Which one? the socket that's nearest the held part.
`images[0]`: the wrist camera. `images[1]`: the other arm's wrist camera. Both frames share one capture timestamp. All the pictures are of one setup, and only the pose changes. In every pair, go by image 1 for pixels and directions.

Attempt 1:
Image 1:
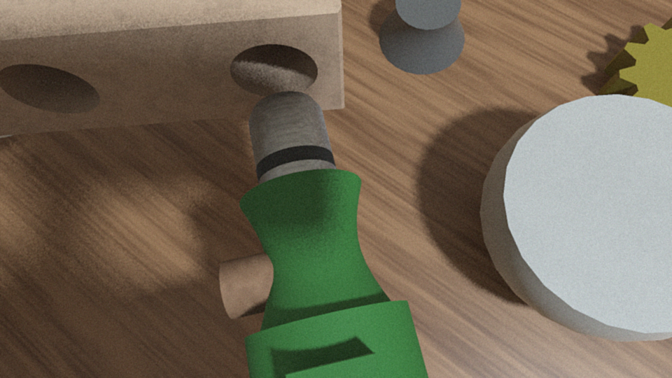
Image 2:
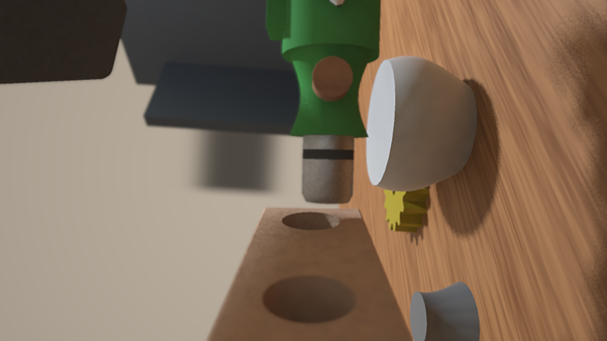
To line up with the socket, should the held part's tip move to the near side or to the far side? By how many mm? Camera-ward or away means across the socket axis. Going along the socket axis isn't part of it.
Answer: 4 mm to the near side
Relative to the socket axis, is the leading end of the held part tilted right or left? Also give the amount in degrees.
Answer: 8.5° left
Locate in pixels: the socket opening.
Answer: [274, 73]
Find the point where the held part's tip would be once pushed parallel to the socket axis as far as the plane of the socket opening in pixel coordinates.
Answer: [283, 86]

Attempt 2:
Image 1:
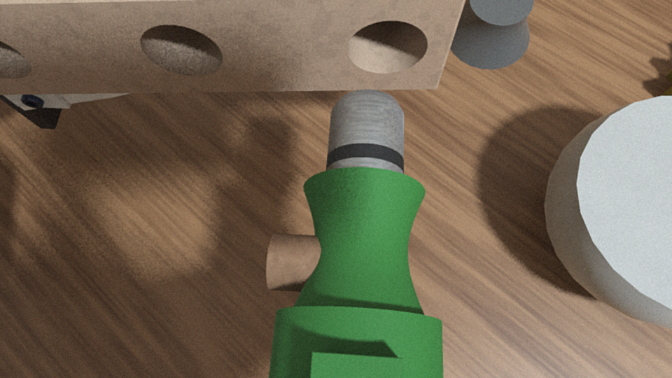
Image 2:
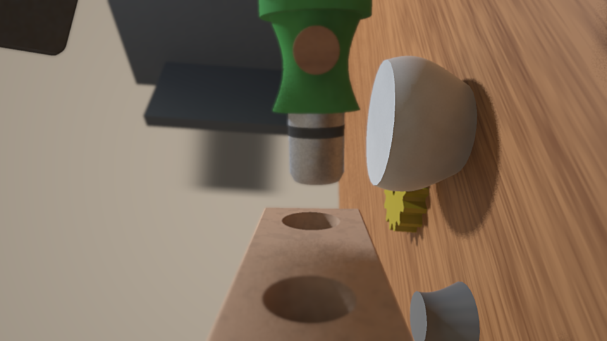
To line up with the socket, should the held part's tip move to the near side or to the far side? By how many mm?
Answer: 1 mm to the near side
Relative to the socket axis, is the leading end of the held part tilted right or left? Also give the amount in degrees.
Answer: 3.1° right
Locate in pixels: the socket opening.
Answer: [387, 49]
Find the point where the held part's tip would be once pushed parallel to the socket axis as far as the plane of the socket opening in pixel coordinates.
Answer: [366, 54]

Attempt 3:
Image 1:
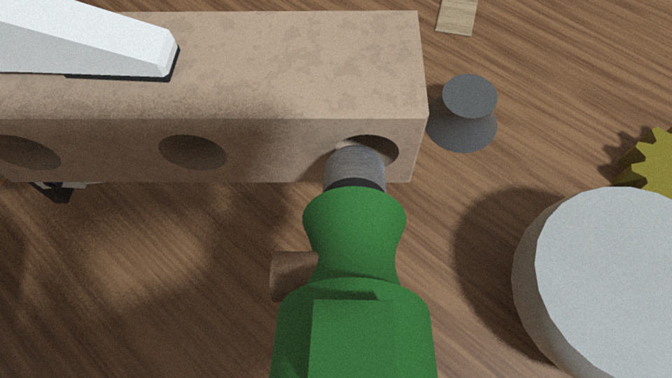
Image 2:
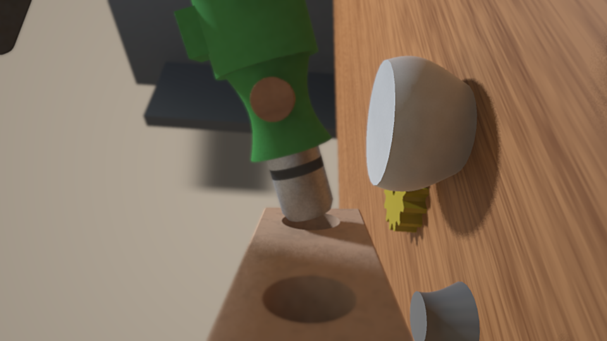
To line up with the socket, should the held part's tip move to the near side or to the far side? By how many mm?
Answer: 0 mm
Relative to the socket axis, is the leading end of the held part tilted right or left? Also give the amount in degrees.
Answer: 0.4° right
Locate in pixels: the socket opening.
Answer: [365, 153]
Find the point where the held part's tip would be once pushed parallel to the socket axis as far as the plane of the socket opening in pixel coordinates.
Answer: [354, 153]

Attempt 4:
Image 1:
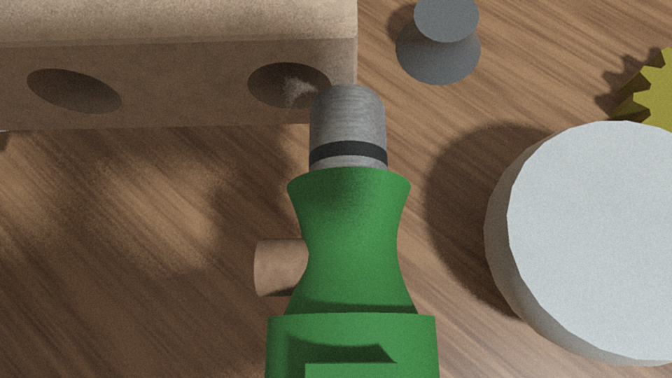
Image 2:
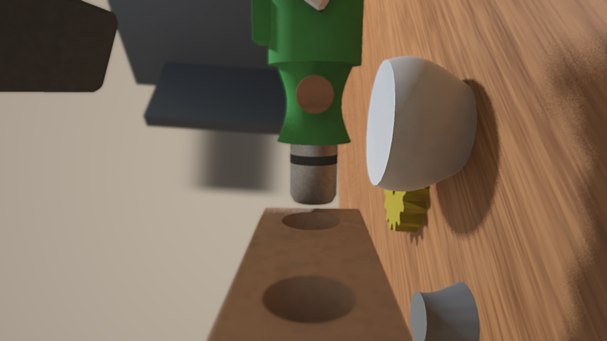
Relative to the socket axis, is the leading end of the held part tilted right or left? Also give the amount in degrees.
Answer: 0.0°
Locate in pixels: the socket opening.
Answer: [290, 87]
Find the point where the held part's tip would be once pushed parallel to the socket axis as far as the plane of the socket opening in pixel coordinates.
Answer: [346, 88]
